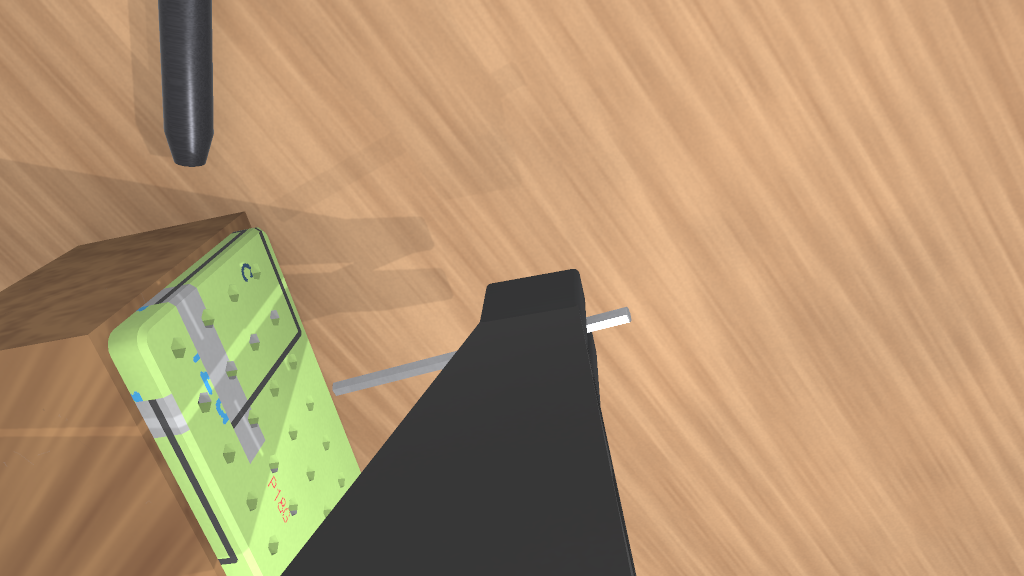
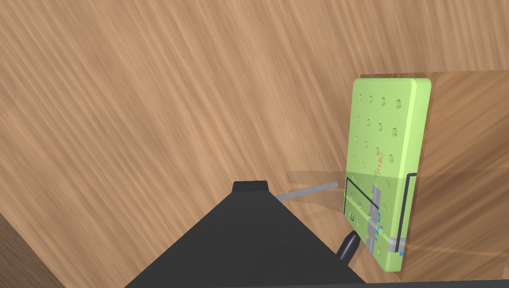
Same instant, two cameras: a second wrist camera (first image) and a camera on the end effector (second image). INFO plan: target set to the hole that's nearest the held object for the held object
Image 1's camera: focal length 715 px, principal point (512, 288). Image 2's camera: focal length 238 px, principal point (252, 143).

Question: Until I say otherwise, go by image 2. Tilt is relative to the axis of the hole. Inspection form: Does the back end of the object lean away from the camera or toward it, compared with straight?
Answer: The back end leans 2° toward the camera.

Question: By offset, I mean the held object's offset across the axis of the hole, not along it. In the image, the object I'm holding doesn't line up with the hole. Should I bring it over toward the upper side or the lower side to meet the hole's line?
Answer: lower

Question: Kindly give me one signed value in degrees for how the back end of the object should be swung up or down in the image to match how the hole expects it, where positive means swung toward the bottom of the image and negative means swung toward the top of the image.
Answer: -11°

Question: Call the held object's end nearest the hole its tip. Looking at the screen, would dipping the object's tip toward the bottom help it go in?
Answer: Yes

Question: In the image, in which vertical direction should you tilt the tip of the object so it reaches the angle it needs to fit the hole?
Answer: Down

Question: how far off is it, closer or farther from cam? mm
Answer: closer, 2 mm

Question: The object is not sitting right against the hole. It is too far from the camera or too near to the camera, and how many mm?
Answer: Too near to the camera, by 2 mm.
